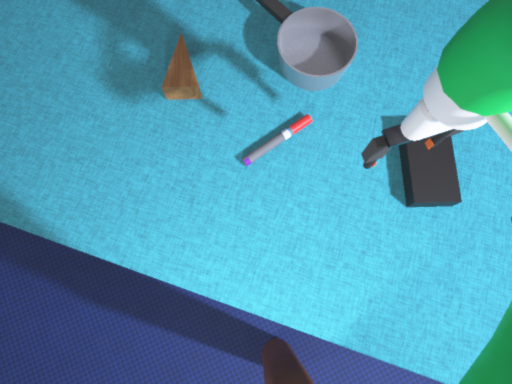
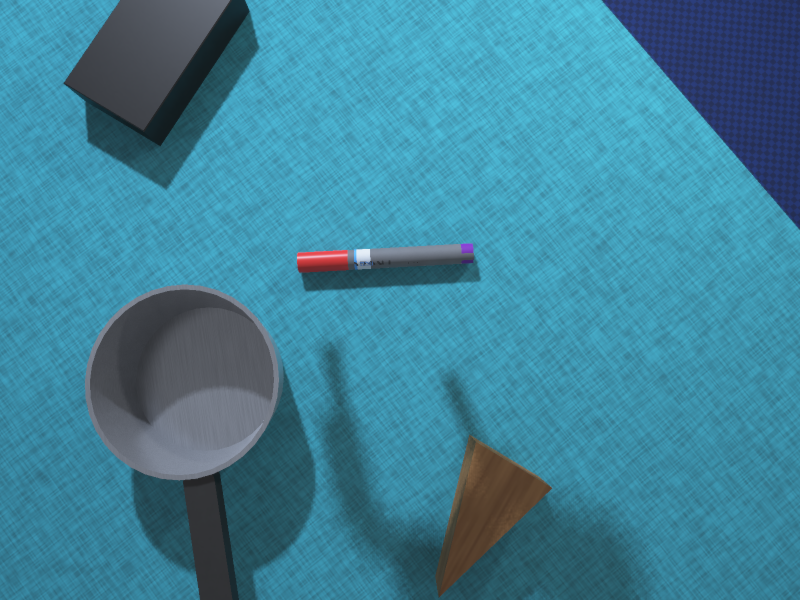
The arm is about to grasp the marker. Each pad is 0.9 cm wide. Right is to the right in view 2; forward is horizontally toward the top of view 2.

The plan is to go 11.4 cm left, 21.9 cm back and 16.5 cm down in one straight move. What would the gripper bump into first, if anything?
The pan
